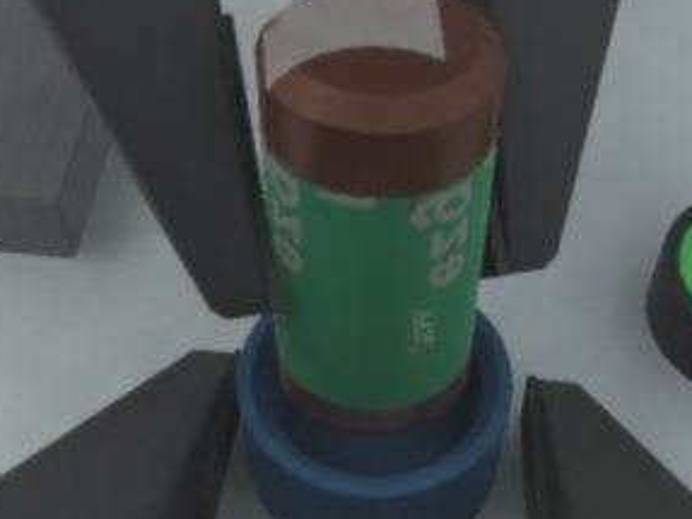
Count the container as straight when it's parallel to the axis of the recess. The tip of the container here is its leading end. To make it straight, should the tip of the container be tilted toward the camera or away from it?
The tip should be tilted 5° away from the camera.
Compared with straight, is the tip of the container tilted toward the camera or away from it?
The tip is tilted 5° toward the camera.
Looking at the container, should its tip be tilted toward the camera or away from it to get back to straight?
away
